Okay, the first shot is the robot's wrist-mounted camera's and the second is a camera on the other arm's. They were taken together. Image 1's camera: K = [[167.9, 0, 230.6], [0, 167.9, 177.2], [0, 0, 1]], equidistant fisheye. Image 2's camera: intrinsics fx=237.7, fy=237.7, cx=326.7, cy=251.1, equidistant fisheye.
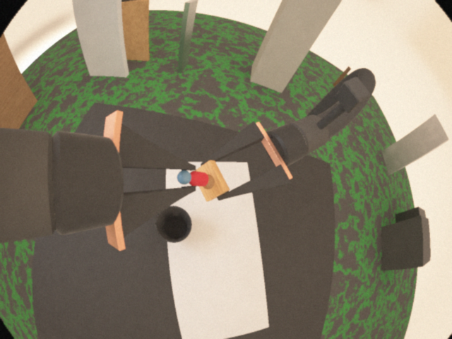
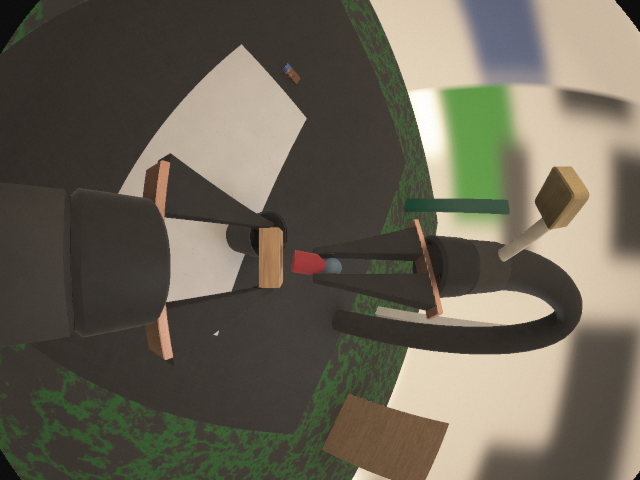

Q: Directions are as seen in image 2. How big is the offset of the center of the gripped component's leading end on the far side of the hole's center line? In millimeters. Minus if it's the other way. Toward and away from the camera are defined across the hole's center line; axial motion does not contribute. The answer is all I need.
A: -1

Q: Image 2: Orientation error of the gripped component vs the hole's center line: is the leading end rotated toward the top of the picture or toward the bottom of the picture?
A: up

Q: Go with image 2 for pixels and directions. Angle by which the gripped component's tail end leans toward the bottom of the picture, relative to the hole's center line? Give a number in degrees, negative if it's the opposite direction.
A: 10

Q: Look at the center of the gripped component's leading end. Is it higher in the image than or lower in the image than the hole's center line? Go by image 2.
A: lower

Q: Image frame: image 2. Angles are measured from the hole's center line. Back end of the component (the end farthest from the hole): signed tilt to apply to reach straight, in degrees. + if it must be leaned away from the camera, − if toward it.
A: -7°

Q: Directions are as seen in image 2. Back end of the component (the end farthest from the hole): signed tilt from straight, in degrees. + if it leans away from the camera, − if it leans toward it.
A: 7°
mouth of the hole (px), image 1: [207, 181]
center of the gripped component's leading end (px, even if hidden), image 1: [203, 179]
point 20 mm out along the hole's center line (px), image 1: [199, 182]
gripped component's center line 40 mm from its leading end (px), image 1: [179, 176]
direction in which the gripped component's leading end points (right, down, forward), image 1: [0.51, 0.07, 0.86]
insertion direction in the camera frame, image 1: [0.34, -0.02, 0.94]
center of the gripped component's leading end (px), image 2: [293, 261]
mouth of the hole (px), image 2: [281, 256]
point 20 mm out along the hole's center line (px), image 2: [306, 256]
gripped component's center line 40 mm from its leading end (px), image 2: [340, 268]
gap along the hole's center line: 9 mm
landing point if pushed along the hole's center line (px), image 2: [281, 261]
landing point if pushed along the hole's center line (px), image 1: [206, 179]

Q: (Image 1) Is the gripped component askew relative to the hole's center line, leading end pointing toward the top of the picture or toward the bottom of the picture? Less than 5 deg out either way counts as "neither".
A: down
